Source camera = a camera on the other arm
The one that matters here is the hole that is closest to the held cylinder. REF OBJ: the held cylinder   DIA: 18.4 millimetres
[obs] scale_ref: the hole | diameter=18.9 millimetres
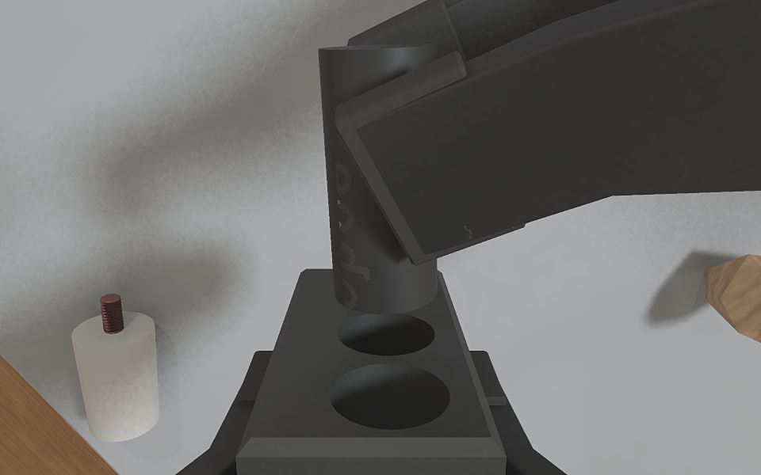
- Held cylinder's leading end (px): (385, 289)
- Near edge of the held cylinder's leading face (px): (385, 314)
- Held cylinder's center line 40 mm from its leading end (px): (378, 56)
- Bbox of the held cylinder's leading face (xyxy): [334, 269, 437, 314]
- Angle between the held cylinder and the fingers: 67.3 degrees
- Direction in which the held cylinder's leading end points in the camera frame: [0.04, 0.93, 0.36]
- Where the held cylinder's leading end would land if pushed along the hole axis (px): (385, 344)
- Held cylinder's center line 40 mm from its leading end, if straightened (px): (387, 55)
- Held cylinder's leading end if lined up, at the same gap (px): (386, 280)

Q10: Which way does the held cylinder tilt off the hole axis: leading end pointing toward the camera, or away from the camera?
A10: Away

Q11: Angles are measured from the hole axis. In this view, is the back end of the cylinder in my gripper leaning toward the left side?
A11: Yes

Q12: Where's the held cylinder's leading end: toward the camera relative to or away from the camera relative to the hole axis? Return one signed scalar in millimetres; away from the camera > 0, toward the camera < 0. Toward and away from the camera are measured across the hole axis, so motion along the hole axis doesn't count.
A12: -5.0

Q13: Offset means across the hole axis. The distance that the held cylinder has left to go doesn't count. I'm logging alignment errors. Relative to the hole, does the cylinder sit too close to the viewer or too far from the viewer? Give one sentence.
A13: It sits too close to the viewer.

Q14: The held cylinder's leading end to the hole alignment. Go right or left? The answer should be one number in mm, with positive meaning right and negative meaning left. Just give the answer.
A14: 0.2
